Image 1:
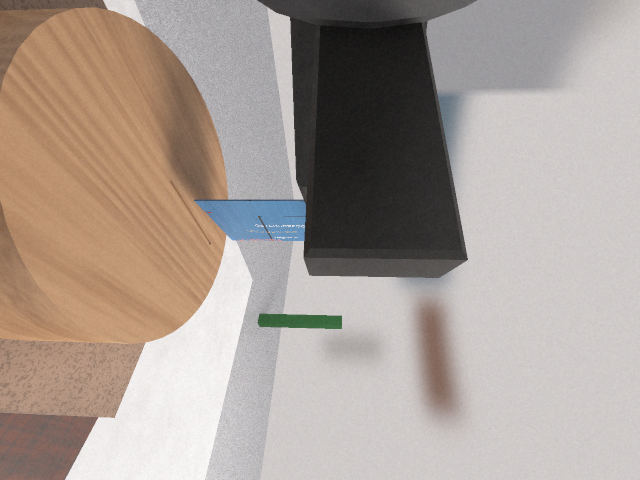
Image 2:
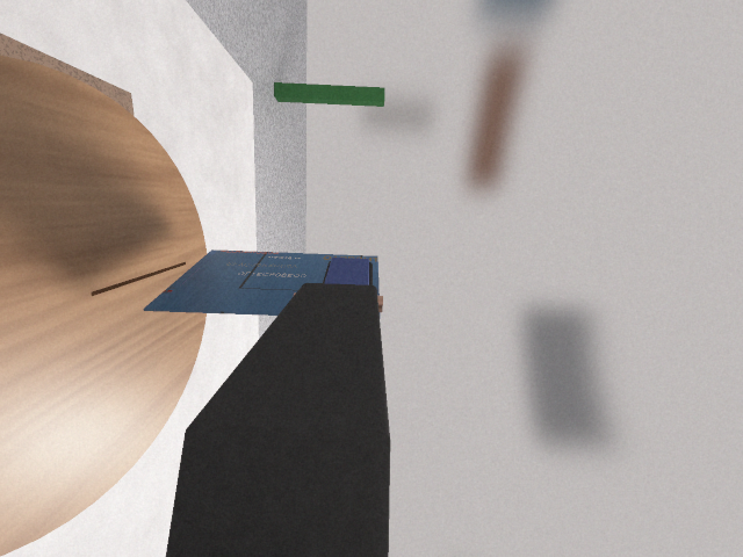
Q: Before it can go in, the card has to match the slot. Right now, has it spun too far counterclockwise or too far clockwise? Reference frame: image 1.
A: counterclockwise

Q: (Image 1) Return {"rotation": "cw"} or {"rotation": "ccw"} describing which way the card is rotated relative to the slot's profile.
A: {"rotation": "ccw"}

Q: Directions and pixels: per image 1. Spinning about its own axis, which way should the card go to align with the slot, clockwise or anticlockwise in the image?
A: It should go clockwise.

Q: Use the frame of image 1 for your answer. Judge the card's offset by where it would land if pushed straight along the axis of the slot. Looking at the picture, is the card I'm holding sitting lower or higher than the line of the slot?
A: lower

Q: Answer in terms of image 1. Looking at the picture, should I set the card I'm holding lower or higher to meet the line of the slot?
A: higher

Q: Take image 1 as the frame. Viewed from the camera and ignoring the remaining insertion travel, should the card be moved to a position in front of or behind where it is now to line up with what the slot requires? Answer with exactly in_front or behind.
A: in_front

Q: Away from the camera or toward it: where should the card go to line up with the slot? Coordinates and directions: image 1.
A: Toward it

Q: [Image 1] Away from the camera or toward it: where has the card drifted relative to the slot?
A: Away from it
